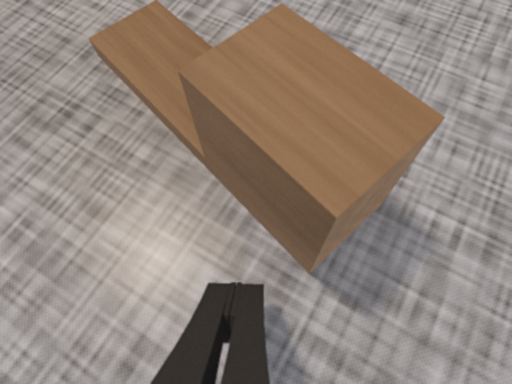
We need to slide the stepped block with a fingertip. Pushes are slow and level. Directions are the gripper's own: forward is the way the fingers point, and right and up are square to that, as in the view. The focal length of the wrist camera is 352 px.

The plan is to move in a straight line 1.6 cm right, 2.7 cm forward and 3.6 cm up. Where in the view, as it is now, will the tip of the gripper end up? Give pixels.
(287, 169)

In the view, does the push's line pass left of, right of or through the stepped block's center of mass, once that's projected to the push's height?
Right of it

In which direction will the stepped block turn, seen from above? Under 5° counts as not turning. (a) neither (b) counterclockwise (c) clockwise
b
